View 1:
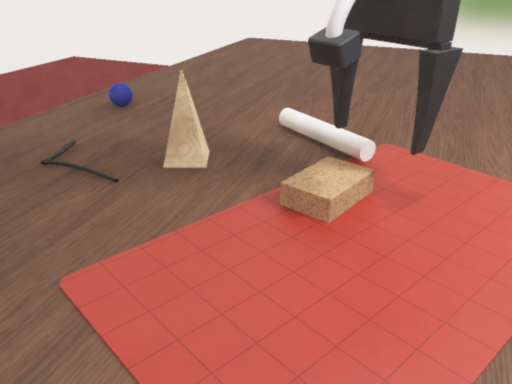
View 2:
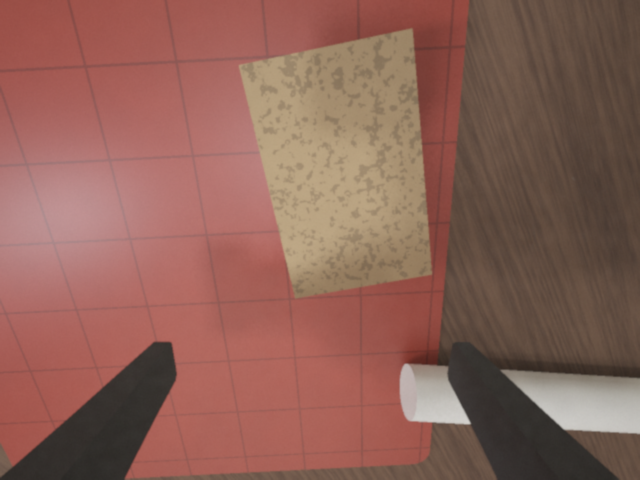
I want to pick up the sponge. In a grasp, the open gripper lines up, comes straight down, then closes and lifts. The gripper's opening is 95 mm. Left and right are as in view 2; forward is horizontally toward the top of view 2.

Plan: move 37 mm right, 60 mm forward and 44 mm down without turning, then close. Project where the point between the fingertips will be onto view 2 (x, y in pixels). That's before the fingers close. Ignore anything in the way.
(402, 167)

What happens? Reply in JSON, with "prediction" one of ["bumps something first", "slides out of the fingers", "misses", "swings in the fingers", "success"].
{"prediction": "bumps something first"}

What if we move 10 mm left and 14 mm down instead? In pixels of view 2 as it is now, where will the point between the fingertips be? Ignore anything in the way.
(286, 334)

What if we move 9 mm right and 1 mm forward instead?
(340, 356)
